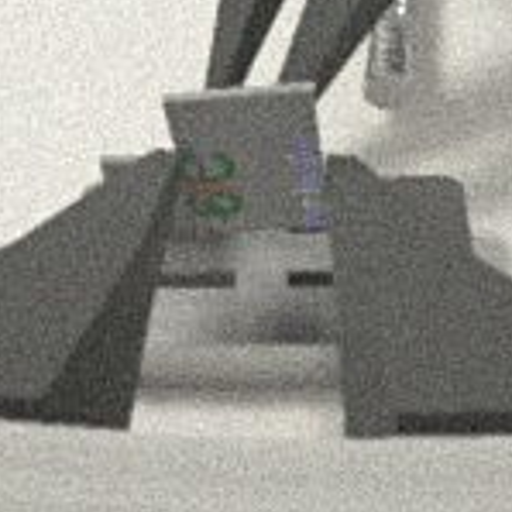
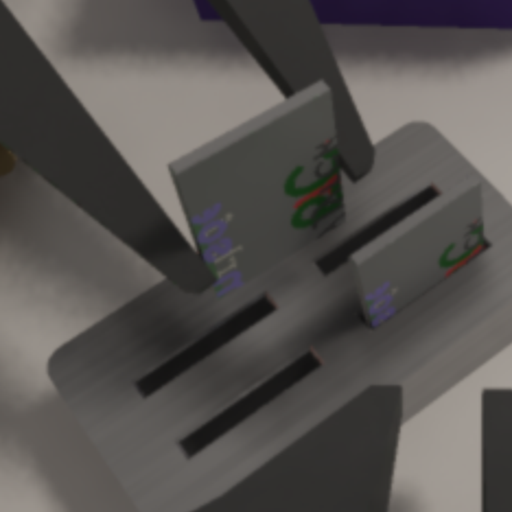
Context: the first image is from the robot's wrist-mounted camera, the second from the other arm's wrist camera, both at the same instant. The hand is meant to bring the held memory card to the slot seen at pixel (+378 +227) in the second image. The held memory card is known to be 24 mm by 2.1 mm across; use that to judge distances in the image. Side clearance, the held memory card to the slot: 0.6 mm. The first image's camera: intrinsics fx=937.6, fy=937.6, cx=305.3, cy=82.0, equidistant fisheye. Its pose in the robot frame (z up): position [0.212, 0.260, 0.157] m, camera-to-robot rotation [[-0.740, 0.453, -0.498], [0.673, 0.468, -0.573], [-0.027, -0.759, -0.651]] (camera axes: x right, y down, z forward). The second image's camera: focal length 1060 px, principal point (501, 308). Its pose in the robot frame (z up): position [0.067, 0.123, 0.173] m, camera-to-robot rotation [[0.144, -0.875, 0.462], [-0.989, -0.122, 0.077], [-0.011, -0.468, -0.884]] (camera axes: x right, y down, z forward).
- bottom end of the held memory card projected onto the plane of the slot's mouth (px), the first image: (268, 271)
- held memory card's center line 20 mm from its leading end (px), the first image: (247, 146)
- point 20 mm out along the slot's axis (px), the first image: (153, 209)
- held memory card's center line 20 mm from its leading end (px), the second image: (263, 179)
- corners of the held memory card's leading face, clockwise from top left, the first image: (198, 226), (330, 218), (330, 226), (197, 235)
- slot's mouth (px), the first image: (168, 279)
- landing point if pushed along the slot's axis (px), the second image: (295, 295)
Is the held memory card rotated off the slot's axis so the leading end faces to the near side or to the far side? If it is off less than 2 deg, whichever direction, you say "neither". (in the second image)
neither
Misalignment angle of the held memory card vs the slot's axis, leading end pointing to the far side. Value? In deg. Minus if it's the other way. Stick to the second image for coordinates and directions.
-1
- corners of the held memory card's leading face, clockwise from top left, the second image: (210, 291), (338, 213), (346, 222), (218, 300)
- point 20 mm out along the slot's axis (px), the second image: (364, 160)
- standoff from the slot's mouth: 13 mm
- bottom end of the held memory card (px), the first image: (263, 227)
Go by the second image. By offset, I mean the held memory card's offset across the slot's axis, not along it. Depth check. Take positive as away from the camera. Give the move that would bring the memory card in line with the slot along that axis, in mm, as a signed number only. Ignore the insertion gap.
+9
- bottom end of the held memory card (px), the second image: (280, 255)
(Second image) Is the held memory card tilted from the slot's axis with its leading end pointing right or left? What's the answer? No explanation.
left
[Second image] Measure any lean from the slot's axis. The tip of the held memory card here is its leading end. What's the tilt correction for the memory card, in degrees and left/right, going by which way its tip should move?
4° right
